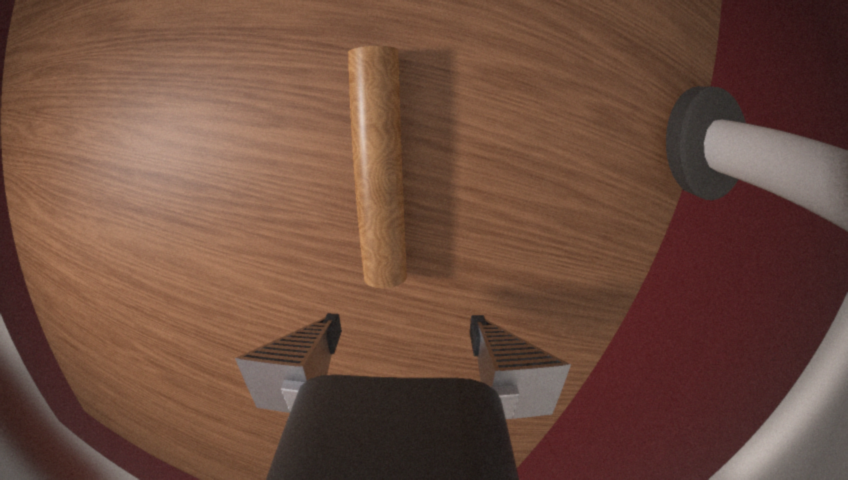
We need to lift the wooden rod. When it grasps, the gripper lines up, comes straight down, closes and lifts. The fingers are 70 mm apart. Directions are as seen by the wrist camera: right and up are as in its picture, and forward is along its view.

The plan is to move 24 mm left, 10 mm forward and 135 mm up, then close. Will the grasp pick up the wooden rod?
Yes

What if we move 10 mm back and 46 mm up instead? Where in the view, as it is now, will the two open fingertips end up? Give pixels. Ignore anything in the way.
(333, 237) and (474, 238)

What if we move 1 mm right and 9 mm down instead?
(343, 338) and (471, 340)

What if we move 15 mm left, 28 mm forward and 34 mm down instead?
(331, 361) and (438, 365)

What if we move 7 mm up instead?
(340, 309) and (470, 310)

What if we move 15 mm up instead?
(339, 295) and (470, 296)

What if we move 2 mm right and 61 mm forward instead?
(363, 302) and (460, 303)

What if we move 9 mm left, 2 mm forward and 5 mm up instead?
(325, 313) and (452, 315)

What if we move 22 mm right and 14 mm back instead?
(377, 330) and (517, 329)
